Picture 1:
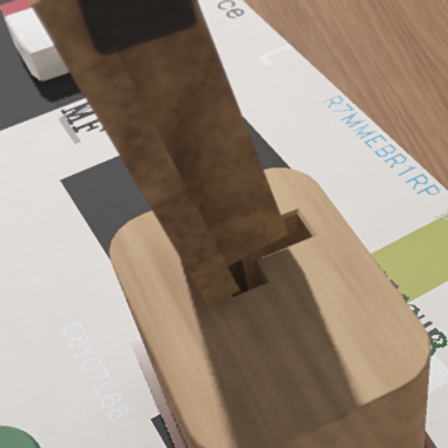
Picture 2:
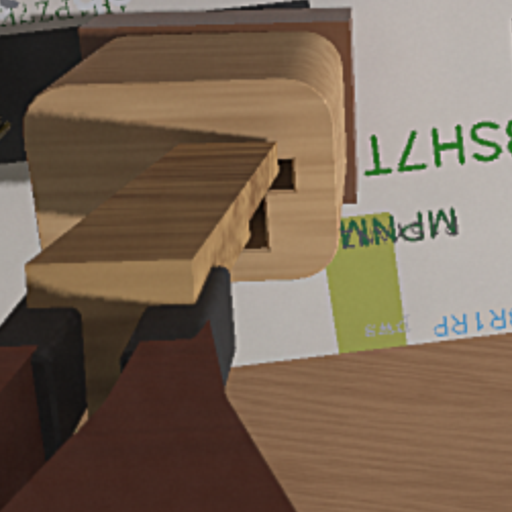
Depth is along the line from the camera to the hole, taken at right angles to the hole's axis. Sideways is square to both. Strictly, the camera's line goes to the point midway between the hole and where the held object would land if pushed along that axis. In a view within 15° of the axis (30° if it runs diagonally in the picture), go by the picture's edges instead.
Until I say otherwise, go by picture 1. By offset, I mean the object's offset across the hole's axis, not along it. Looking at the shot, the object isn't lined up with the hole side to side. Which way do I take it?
Right

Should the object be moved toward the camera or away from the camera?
away from the camera

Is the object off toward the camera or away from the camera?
toward the camera

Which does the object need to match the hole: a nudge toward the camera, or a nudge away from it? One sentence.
It needs a nudge away from the camera.

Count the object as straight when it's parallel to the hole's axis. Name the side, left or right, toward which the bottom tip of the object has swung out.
right

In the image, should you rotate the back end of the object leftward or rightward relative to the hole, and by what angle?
Rightward, 9°

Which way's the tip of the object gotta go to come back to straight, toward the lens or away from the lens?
Toward
